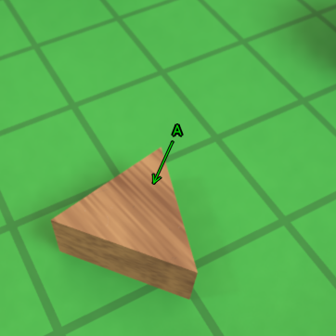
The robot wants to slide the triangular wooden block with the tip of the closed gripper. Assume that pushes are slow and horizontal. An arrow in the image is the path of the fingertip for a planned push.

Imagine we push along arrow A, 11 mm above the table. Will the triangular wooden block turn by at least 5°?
No
